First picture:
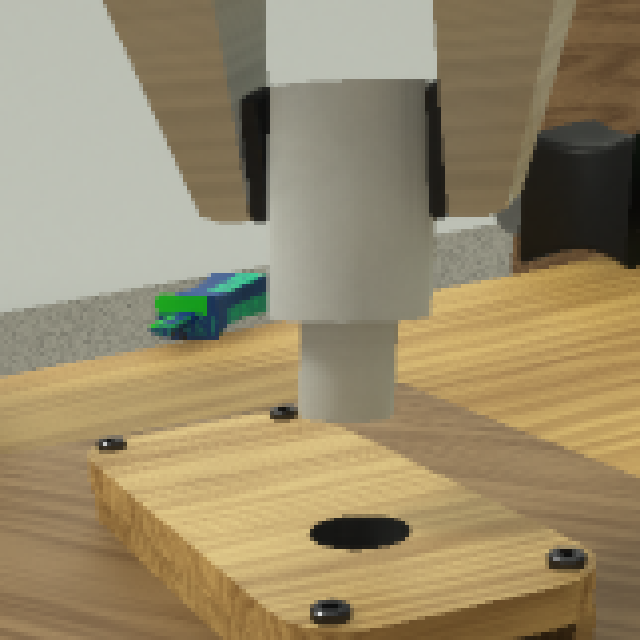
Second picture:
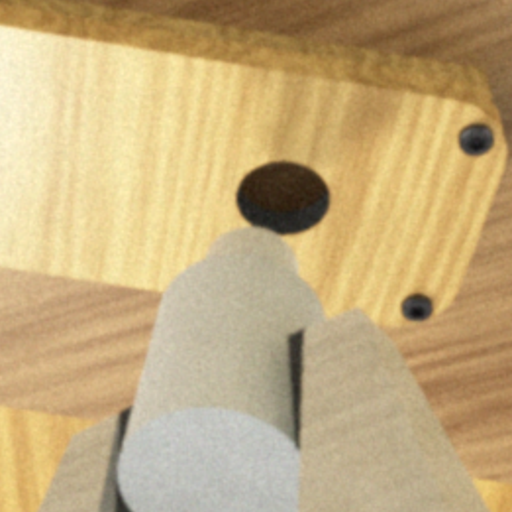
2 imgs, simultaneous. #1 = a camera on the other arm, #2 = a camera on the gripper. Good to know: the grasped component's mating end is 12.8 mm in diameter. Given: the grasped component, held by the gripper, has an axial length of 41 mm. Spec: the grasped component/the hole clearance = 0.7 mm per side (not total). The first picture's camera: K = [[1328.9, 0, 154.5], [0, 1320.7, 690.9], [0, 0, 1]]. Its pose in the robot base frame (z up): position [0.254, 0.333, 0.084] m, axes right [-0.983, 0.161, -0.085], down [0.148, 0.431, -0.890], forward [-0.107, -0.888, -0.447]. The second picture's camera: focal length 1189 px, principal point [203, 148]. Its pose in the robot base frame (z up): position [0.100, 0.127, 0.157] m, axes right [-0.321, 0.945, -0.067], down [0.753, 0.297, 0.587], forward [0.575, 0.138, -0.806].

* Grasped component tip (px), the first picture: [345, 415]
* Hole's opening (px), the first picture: [360, 531]
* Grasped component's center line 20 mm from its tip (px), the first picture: [350, 261]
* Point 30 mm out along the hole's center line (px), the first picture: [356, 312]
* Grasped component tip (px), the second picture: [251, 263]
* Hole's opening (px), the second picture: [282, 199]
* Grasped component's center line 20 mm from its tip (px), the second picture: [236, 357]
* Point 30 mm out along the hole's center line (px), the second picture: [279, 345]
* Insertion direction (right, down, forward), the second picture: [0.07, -0.59, 0.81]
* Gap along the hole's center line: 16 mm
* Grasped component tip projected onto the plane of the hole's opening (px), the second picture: [255, 193]
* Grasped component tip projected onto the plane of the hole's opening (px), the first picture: [347, 523]

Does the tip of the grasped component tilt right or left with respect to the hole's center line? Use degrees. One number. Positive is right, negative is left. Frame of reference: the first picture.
-3

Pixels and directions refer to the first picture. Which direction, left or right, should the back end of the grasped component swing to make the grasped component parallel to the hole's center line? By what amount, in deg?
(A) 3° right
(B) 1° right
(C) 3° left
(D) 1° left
C

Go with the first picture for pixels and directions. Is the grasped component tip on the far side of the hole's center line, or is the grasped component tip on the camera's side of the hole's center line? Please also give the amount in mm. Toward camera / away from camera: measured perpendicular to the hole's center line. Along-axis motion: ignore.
4 mm to the far side

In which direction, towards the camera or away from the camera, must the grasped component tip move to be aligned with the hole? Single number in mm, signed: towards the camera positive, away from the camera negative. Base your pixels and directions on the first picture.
4

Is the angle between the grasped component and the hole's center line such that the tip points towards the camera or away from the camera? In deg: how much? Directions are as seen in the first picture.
7° towards

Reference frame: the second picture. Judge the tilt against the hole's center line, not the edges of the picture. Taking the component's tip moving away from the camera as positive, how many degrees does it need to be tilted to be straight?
-6°

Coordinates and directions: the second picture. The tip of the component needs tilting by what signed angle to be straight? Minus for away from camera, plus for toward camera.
+6°

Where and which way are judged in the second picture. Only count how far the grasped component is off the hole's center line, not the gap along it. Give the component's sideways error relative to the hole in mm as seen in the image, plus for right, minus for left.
-4 mm

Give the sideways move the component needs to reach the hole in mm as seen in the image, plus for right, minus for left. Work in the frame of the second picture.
+4 mm
